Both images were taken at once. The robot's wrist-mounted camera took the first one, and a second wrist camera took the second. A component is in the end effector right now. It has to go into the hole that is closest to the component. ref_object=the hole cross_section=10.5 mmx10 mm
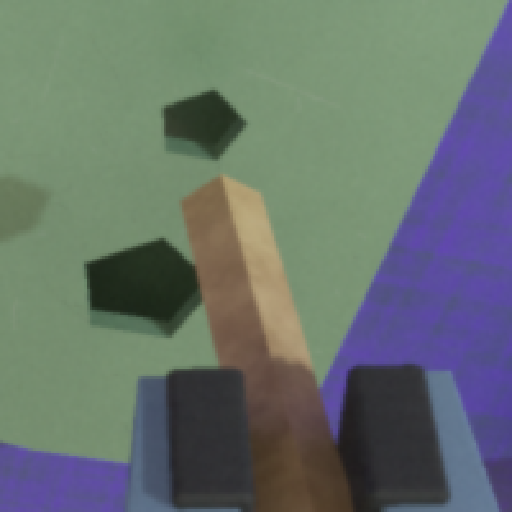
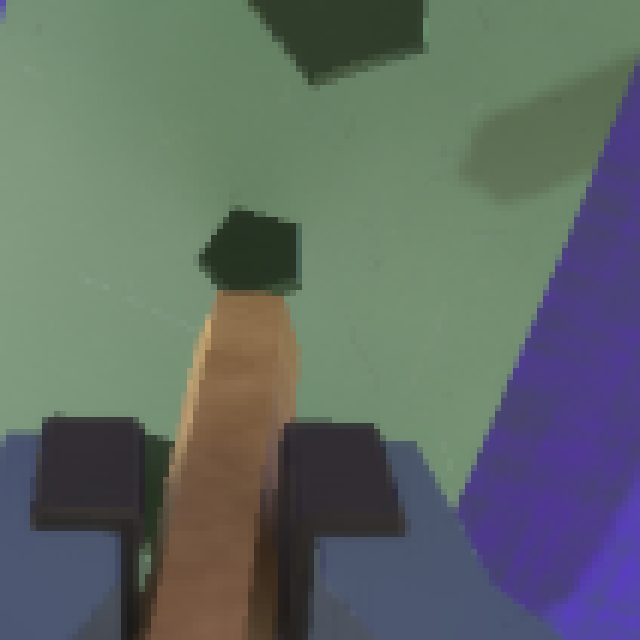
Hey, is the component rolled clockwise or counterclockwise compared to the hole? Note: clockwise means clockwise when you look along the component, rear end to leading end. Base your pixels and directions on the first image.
counterclockwise

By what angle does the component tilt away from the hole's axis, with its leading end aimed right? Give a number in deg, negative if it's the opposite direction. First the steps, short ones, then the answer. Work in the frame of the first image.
Leading end at (219, 205)
30 mm back along its center line: (272, 405)
If it were straight, that would be at (243, 403)
The difference has a component of 28.6 px right
At about 10.54 px/mm, that's 28.6 / 10.54 = 2.7 mm
Its rear end leans asin(2.7 / 30) = 5° that way, so its leading end points left
So: -5

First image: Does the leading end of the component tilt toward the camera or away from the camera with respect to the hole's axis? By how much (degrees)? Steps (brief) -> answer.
If it were straight, the component would be seen about 39° from end-on
It's seen about 41° from end-on
Its rear end leans 41 - 39 = 2° away from the camera, so its leading end points toward the camera
So: 2° toward
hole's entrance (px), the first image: (201, 126)
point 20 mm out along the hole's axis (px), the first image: (214, 235)
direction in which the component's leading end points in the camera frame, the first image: [-0.12, -0.69, 0.71]
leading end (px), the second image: (249, 332)
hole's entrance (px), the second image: (253, 259)
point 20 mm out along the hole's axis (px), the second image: (261, 351)
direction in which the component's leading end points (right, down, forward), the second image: [0.10, -0.36, 0.93]
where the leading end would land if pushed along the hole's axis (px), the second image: (243, 263)
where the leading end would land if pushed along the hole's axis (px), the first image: (209, 123)

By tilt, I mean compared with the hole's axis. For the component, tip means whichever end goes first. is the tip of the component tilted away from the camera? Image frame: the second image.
yes

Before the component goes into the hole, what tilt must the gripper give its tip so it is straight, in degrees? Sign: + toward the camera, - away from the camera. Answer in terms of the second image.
+2°
